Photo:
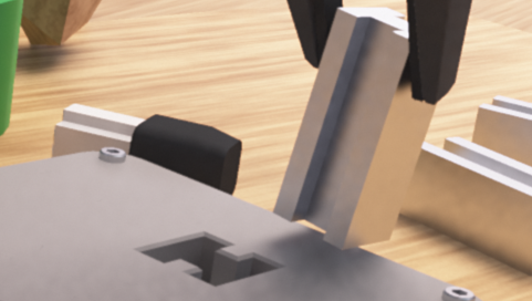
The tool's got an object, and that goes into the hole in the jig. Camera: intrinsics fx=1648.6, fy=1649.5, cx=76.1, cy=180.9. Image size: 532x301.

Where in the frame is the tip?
[331, 226]
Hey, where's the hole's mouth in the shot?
[209, 257]
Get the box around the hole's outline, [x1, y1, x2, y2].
[142, 234, 276, 282]
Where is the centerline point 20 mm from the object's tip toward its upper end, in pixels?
[371, 106]
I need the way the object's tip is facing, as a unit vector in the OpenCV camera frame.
[-0.25, 0.91, 0.33]
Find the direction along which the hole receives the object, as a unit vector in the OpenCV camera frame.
[-0.12, 0.94, 0.31]
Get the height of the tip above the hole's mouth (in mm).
3
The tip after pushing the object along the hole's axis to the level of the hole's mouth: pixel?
[328, 243]
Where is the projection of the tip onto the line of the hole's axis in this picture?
[212, 239]
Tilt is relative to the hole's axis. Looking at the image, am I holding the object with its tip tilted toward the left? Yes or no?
Yes
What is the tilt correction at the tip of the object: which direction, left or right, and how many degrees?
Right, 8°
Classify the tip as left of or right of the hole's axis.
Right
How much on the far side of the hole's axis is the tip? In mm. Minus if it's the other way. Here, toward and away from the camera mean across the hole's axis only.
15
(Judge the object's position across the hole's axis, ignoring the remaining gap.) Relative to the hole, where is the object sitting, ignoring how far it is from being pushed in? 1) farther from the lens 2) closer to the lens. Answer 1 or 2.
1
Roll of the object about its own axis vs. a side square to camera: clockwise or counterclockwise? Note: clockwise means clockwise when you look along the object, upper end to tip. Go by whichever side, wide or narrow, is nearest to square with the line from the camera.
Clockwise
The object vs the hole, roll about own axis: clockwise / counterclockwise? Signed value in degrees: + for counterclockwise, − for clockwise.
2
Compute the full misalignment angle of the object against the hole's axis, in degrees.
8
